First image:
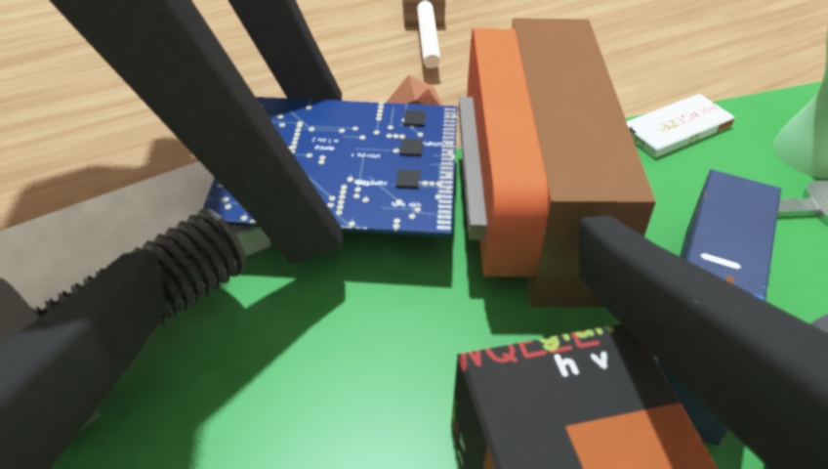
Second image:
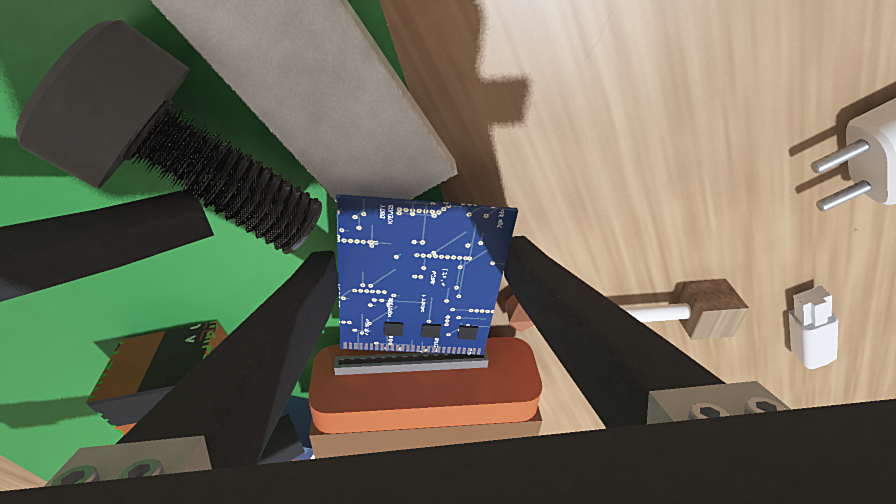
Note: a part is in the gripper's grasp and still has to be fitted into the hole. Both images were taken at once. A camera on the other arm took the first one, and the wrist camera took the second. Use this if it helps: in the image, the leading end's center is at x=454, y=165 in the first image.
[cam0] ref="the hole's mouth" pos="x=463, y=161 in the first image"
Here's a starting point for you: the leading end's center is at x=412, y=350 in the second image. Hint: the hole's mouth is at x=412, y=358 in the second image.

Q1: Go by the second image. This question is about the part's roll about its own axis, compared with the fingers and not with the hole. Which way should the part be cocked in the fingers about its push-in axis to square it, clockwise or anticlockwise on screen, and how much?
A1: anticlockwise, 3°

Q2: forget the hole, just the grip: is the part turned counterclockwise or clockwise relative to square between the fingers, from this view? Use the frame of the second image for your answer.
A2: clockwise

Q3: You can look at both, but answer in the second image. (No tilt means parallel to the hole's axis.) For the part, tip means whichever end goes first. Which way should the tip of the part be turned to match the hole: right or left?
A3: Right

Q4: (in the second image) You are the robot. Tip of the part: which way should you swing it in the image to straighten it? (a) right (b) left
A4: a

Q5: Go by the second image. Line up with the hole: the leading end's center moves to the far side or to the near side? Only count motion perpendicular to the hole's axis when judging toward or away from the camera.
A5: Near side

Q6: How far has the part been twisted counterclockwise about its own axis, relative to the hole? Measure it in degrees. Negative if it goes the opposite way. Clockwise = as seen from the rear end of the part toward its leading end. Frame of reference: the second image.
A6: -3

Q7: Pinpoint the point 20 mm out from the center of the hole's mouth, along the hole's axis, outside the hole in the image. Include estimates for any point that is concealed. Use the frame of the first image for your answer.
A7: x=395, y=161

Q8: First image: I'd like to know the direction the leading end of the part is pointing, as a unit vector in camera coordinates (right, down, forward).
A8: [1.00, 0.05, -0.04]

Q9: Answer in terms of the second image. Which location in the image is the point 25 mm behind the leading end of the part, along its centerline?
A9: x=417, y=305

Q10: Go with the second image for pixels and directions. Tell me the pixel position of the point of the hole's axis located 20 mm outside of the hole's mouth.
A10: x=412, y=323

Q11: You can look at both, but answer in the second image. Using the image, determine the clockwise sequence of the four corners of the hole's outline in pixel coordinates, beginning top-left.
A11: x=338, y=359, x=483, y=352, x=484, y=357, x=338, y=364

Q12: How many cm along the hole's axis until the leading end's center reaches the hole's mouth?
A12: 0.25 cm

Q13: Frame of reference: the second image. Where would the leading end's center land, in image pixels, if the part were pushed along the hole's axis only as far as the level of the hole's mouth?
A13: x=412, y=354

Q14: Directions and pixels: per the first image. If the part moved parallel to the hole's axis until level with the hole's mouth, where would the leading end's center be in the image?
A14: x=463, y=165
